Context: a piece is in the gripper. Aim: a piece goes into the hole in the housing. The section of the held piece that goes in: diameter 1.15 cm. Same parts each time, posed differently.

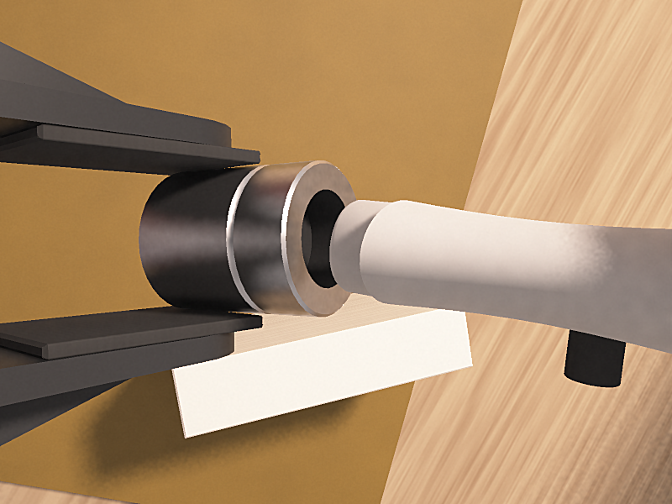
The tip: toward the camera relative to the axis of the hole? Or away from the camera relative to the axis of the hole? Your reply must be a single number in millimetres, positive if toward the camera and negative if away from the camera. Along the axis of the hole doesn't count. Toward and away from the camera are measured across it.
2.9
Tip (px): (353, 245)
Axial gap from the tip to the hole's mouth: 5.3 mm

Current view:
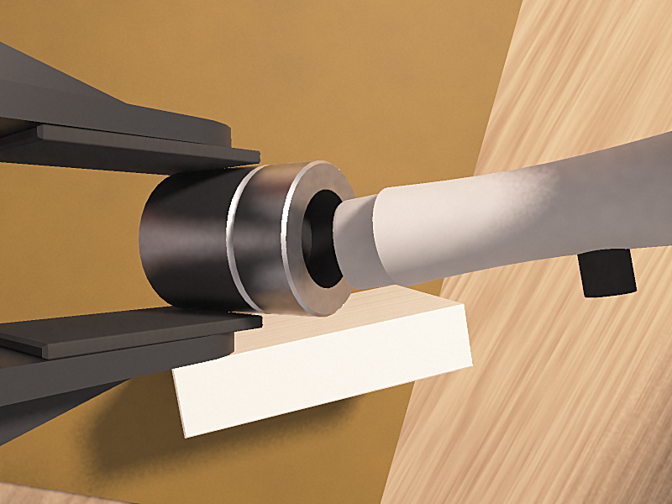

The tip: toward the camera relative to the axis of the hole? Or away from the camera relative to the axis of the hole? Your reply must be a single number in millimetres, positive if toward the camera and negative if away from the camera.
1.2
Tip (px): (350, 245)
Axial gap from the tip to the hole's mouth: 4.0 mm

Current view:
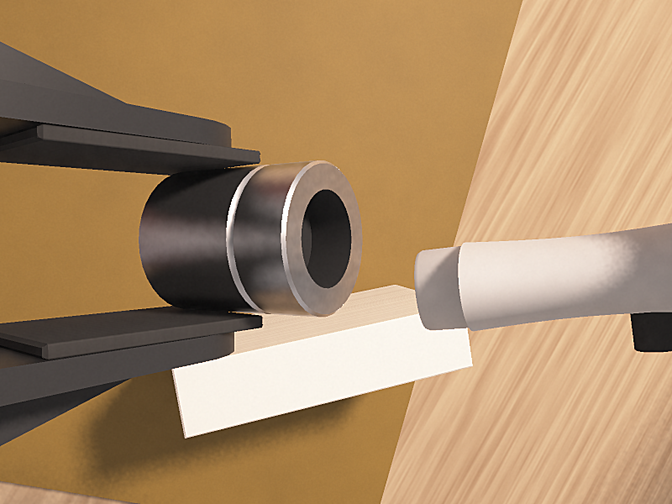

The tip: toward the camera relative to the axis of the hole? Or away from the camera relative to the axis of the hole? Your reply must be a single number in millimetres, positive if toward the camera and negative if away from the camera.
-12.8
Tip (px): (423, 290)
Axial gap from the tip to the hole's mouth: 8.4 mm

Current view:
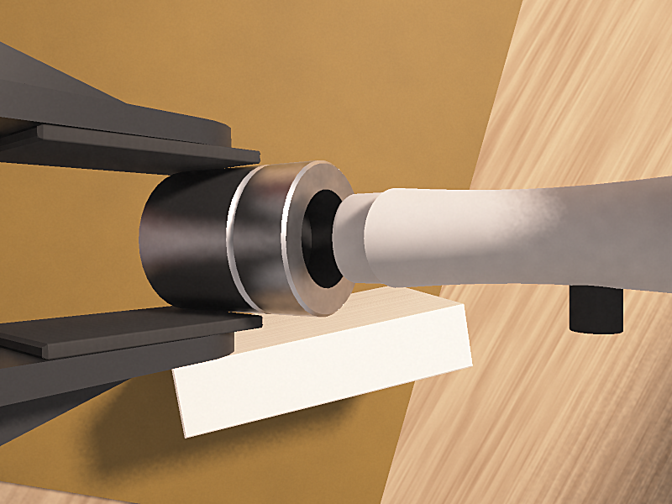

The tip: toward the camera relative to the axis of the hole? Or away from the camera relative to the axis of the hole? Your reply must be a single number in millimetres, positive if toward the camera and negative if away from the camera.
0.0
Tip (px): (353, 238)
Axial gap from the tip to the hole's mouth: 3.8 mm

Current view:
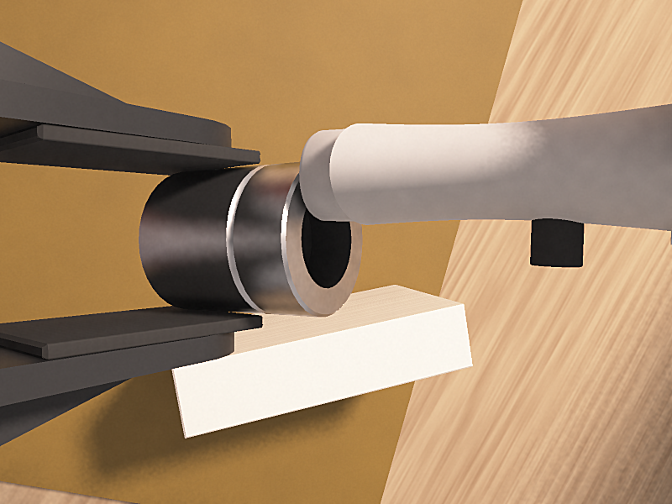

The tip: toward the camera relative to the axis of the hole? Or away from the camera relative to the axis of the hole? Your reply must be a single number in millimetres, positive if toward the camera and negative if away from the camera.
1.8
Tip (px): (321, 176)
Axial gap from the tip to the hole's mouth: 0.4 mm
